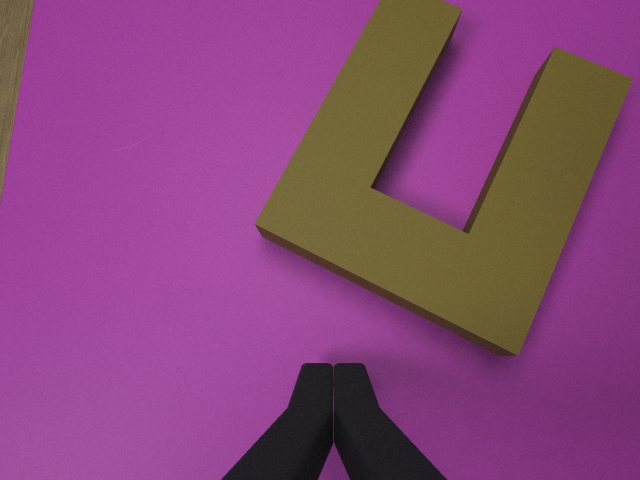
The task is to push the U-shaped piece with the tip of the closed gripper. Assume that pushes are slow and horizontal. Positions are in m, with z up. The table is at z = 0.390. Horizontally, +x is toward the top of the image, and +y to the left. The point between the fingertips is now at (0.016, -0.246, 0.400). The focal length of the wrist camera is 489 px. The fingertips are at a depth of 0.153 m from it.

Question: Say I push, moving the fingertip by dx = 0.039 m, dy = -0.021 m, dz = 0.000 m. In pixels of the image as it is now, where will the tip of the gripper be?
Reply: (395, 258)

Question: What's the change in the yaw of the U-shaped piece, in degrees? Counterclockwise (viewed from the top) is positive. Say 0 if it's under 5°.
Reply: 0
